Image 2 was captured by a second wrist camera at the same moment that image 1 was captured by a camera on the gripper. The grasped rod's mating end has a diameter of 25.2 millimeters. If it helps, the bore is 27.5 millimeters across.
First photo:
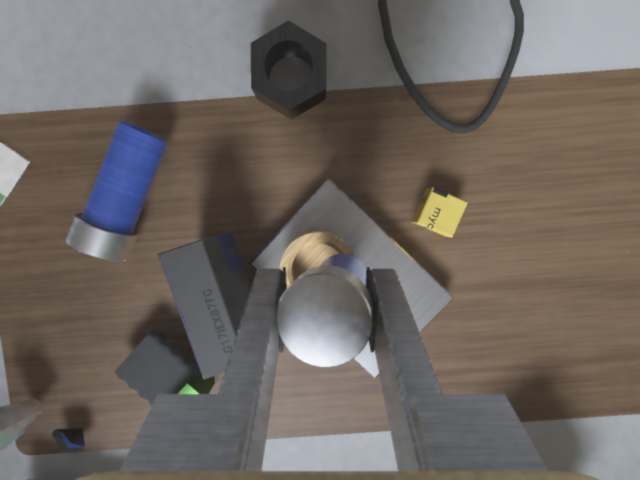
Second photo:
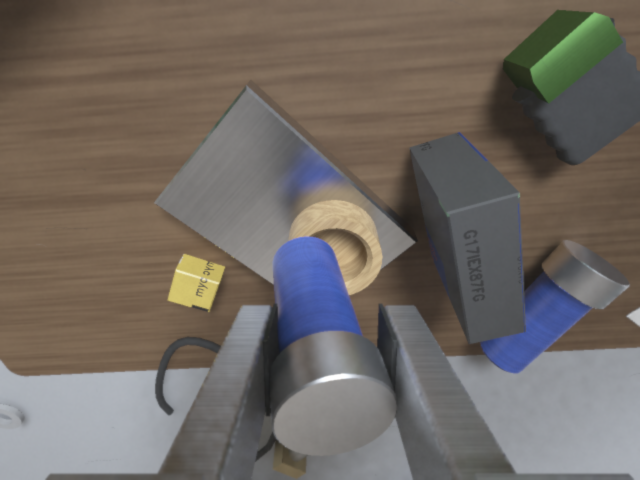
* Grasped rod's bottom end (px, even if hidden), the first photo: (342, 277)
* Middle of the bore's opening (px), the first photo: (318, 271)
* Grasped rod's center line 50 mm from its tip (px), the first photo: (330, 305)
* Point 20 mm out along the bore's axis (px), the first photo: (318, 277)
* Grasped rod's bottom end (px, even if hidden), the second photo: (304, 261)
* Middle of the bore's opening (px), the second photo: (334, 261)
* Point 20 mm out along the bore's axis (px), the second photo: (335, 293)
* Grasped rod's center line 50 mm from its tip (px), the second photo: (324, 359)
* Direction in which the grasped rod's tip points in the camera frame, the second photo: [-0.15, -0.52, 0.84]
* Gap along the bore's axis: 4 mm
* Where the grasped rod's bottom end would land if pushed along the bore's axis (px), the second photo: (304, 255)
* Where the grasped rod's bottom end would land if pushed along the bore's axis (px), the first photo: (341, 276)

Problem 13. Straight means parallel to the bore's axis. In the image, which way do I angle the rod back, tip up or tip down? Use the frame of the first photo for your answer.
Tip down

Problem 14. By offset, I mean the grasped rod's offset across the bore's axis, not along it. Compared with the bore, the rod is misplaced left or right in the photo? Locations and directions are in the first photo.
Right

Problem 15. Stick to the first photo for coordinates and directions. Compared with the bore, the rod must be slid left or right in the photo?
Left

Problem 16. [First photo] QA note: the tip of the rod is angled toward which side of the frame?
Right

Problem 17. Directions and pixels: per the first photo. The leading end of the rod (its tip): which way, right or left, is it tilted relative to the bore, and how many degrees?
Right, 9°

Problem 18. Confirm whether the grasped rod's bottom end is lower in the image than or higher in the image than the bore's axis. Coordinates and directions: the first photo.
Lower

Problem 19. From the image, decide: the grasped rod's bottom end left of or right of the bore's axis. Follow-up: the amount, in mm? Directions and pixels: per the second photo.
Left, 12 mm
